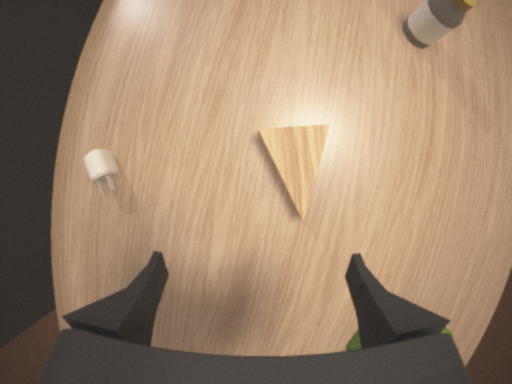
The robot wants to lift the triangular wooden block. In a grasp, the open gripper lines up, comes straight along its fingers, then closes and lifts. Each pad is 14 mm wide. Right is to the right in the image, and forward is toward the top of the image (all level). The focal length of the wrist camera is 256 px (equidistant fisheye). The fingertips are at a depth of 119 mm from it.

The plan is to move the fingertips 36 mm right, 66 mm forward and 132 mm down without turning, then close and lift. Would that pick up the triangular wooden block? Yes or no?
Yes

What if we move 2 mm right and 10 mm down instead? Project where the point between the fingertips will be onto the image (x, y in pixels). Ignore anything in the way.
(260, 260)

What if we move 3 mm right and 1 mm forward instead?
(263, 266)

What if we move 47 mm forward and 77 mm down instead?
(257, 168)

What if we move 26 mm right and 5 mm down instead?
(308, 262)

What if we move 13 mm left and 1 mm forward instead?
(229, 264)

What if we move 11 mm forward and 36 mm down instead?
(257, 228)

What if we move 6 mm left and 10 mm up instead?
(243, 275)
